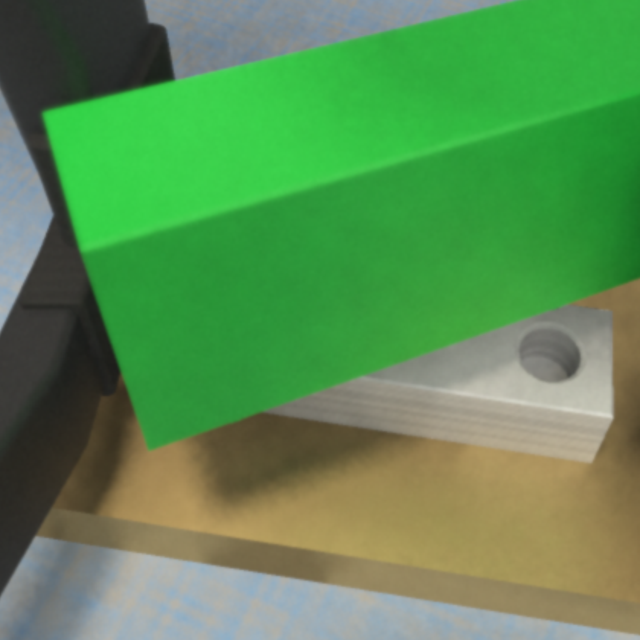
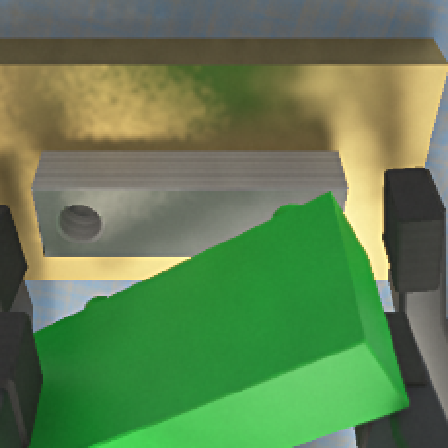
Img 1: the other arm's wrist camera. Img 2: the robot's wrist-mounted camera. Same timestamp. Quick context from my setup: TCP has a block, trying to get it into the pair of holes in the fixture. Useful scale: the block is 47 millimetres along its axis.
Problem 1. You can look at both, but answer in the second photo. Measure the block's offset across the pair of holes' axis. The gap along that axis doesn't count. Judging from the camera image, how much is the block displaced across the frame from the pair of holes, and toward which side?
0.7 mm toward the right
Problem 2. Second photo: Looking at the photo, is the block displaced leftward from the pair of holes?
No
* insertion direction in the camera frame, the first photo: [-0.05, 0.64, 0.76]
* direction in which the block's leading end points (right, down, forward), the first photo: [-0.05, 0.64, 0.76]
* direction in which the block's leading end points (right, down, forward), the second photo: [0.00, -0.69, 0.73]
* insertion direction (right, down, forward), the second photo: [0.00, -0.69, 0.73]
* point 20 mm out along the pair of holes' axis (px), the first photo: (399,245)
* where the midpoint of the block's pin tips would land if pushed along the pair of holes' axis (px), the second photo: (192,247)
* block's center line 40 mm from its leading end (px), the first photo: (410,135)
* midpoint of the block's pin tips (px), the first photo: (392,338)
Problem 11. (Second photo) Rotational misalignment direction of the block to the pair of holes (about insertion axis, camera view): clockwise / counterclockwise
counterclockwise
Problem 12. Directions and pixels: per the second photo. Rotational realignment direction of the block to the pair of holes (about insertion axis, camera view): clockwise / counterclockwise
clockwise
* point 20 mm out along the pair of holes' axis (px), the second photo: (189,286)
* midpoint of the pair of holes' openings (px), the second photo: (190,224)
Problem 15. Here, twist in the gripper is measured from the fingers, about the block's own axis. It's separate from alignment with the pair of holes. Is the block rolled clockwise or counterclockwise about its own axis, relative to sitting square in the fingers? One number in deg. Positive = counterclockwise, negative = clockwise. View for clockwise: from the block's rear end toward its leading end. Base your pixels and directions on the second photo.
31.6
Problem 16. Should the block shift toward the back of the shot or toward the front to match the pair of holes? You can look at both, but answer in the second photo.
Toward the front
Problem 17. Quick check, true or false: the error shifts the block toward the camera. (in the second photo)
False
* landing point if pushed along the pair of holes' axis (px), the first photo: (390,363)
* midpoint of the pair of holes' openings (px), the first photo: (392,327)
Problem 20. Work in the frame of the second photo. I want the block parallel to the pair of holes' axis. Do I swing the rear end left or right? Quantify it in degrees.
0.0°
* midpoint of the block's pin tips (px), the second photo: (192,266)
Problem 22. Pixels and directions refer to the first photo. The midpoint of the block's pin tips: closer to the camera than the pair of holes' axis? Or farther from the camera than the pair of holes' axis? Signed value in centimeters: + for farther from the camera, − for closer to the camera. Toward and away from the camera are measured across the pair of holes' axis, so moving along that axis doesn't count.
-0.61
